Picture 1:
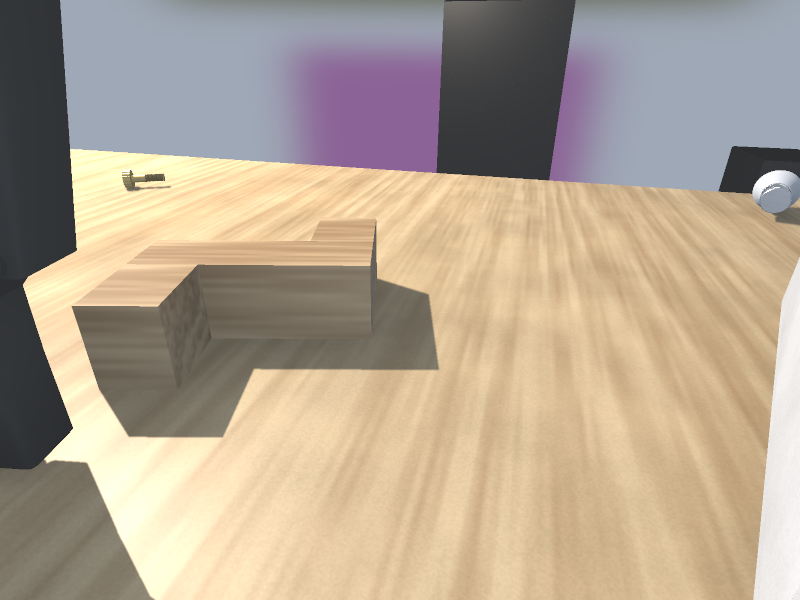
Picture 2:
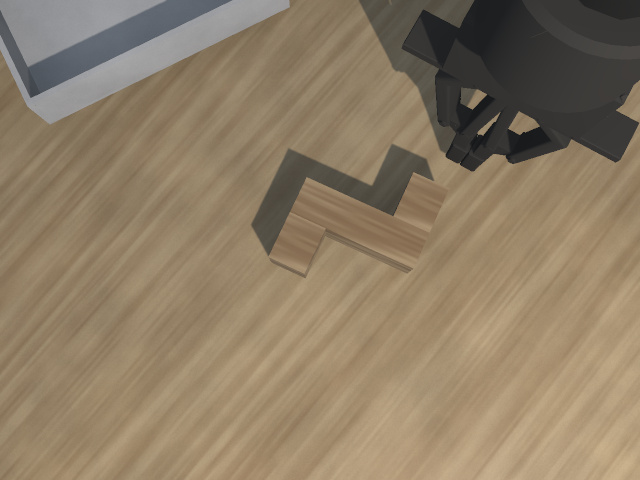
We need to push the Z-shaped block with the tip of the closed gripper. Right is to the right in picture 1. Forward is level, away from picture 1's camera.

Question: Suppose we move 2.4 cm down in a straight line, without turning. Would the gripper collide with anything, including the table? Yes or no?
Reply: Yes
